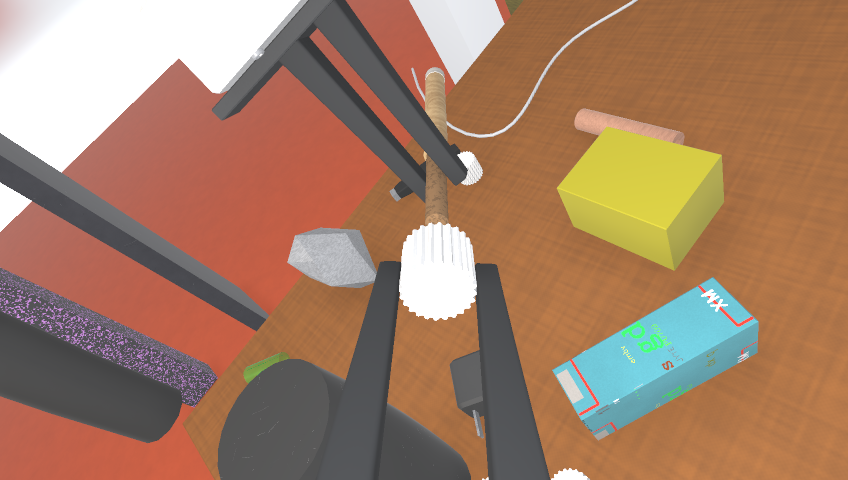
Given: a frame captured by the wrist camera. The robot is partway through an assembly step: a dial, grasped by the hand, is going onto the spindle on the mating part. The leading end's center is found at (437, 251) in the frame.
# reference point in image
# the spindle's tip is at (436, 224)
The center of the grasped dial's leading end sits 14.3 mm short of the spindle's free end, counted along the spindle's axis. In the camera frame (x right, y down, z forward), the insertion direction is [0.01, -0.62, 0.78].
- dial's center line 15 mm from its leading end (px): (437, 280)
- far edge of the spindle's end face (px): (436, 231)
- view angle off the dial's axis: 37 degrees
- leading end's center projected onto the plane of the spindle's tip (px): (437, 224)
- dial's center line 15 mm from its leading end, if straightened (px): (437, 283)
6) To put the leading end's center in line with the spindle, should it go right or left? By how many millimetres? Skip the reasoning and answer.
0.1 mm left
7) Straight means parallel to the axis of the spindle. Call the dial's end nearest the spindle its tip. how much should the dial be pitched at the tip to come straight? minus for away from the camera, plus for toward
+5°
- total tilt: 5 degrees
